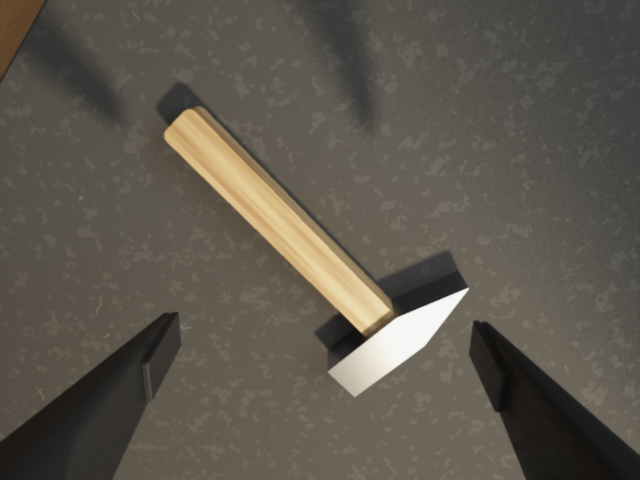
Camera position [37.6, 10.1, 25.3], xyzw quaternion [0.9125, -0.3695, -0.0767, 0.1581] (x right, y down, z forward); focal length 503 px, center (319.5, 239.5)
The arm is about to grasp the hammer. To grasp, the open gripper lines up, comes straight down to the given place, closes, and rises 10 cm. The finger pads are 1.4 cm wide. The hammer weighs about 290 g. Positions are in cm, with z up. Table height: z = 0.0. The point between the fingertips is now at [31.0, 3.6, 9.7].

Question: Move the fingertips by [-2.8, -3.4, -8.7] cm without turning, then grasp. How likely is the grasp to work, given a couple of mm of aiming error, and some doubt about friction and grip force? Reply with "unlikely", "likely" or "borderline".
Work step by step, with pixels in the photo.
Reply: Open fingertips: [240, 317] and [428, 323]
Their height above the table: 1.0 cm
Way in: a finger hits the hammer at [433, 333].
Answer: unlikely
